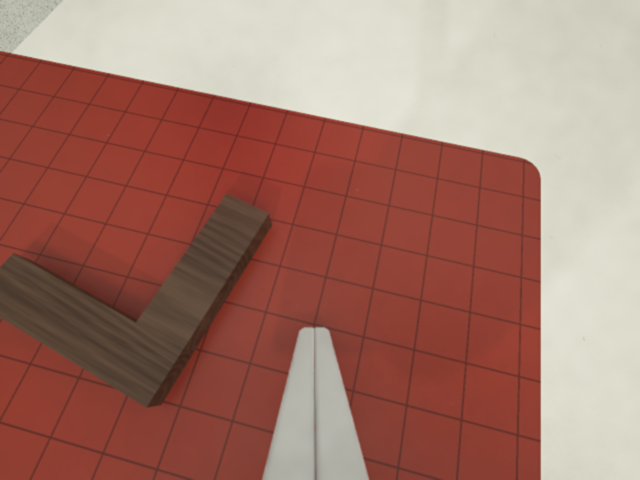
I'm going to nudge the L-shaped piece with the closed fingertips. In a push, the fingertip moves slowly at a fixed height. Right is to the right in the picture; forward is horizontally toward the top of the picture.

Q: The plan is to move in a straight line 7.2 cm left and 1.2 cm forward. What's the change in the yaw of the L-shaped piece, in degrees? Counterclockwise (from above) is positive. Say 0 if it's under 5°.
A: 0

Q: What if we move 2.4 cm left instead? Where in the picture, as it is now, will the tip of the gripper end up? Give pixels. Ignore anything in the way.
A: (264, 330)

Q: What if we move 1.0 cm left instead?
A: (292, 330)

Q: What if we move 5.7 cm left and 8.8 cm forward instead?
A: (215, 171)
